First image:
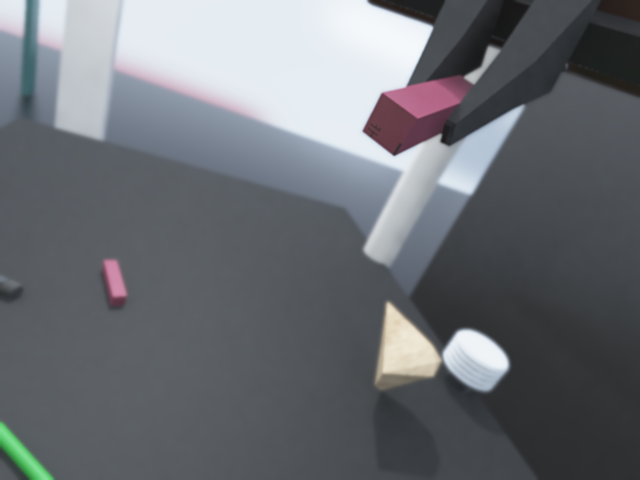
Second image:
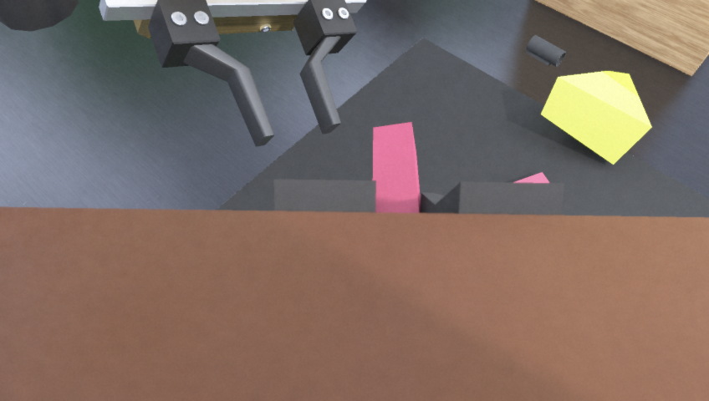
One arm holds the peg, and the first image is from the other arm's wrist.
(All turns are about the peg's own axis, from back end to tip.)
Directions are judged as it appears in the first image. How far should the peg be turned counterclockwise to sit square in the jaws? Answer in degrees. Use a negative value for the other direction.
11
